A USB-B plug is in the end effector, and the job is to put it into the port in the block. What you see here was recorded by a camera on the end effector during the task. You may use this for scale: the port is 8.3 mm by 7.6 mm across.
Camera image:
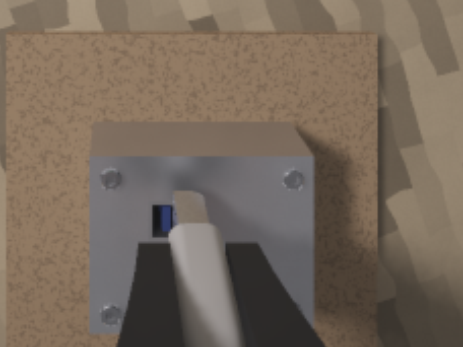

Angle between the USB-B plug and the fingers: 12°

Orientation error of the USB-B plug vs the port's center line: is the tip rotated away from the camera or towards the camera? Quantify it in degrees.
Towards, 12°

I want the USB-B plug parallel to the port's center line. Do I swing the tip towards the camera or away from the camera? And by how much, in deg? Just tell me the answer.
Away, 12°

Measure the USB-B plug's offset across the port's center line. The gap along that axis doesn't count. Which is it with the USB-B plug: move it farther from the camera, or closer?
Move it farther from the camera, 5.9 mm.

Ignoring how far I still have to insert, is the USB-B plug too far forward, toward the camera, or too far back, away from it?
It's too far forward.
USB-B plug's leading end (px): (187, 204)
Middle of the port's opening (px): (166, 220)
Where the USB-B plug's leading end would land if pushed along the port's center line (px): (185, 194)

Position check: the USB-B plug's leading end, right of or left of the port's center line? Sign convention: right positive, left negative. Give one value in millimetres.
5.9

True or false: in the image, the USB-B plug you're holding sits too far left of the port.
False
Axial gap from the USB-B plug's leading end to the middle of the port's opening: 5.0 mm
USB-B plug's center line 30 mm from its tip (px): (205, 308)

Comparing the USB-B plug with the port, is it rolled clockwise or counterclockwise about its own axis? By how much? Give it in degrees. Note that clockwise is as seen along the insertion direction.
0°
